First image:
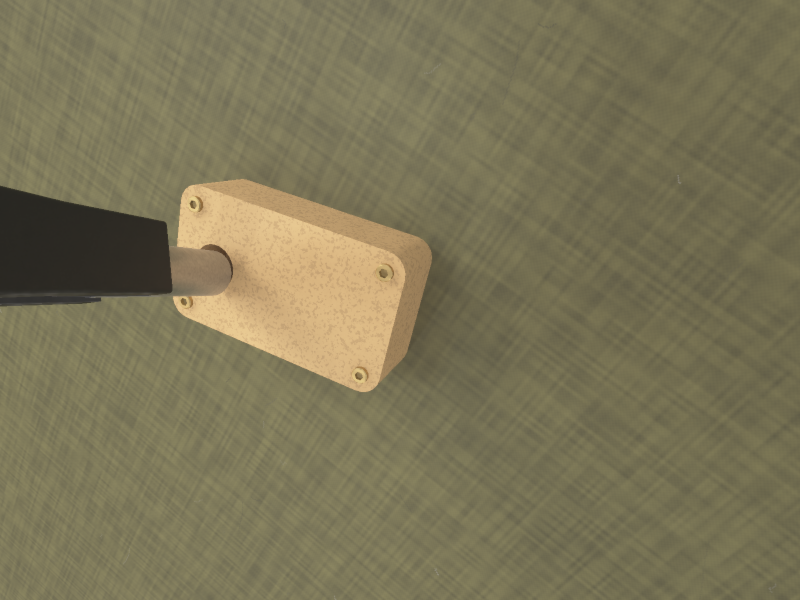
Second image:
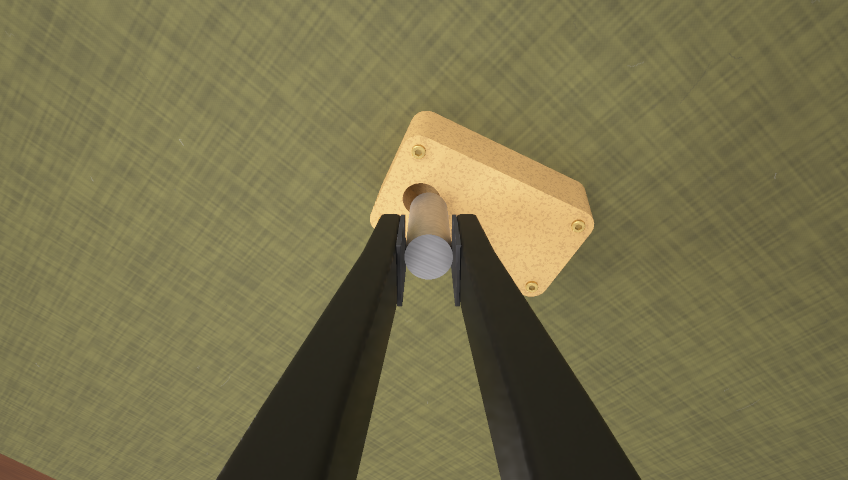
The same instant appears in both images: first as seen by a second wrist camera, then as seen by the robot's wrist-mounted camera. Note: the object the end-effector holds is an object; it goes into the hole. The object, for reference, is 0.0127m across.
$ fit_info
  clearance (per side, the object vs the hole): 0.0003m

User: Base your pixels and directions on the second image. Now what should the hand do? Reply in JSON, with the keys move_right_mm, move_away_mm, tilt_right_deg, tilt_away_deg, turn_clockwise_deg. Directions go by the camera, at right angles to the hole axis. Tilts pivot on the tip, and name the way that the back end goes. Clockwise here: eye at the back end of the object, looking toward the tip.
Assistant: {"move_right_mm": -3.1, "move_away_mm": -0.5, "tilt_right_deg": -3, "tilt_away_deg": 15, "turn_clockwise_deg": 0}
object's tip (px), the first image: (211, 273)
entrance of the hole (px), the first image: (214, 266)
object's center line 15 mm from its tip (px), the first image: (175, 271)
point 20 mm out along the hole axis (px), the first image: (163, 283)
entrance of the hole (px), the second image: (421, 200)
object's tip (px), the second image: (428, 210)
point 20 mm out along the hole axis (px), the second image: (414, 232)
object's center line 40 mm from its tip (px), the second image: (428, 254)
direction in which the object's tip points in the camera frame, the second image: [0.00, -0.35, 0.94]
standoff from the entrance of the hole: 5 mm
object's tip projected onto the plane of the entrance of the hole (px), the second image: (430, 203)
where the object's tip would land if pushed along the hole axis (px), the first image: (223, 269)

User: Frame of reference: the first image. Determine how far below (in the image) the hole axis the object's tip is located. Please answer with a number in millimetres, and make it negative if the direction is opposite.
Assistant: 2

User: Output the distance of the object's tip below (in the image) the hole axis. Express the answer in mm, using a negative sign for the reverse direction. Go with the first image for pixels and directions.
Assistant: 2
